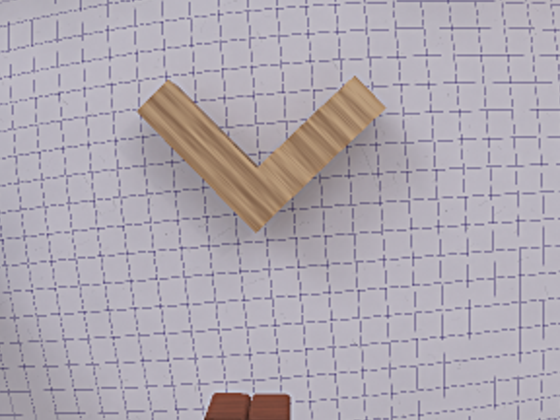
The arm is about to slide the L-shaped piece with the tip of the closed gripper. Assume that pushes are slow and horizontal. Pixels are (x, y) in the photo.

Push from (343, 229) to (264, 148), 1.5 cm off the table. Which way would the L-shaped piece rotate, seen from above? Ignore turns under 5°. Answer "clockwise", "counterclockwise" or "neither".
neither
